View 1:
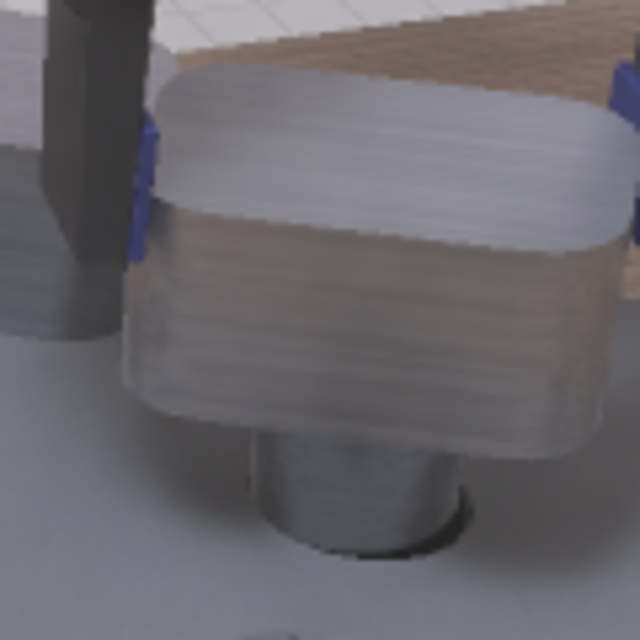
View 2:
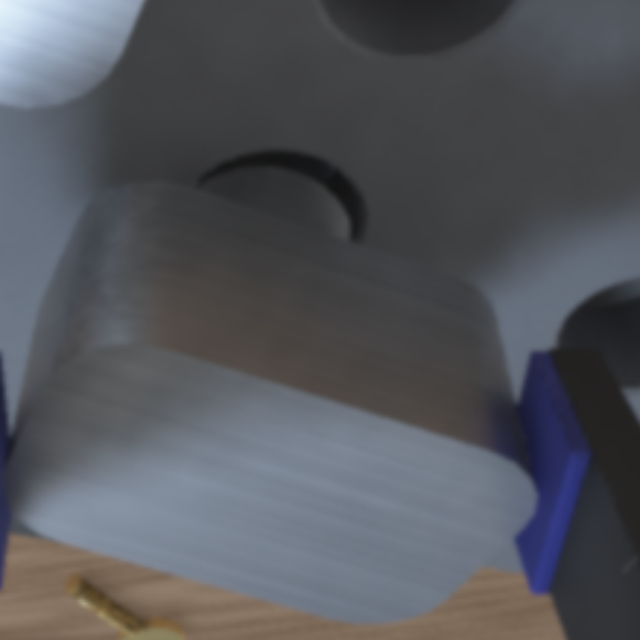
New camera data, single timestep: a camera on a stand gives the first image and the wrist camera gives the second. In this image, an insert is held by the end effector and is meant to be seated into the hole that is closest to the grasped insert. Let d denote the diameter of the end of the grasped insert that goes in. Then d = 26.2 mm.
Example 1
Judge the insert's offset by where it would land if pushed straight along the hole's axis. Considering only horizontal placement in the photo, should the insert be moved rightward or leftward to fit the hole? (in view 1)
It should be moved rightward.
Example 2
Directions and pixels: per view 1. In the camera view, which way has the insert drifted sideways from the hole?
To the left
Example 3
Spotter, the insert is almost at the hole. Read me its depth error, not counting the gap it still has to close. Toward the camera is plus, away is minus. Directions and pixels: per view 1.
+1 mm
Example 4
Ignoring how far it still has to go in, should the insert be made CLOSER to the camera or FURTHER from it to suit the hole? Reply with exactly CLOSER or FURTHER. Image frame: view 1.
FURTHER
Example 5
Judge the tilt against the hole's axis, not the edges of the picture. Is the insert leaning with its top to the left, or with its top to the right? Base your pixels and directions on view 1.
Top to the left
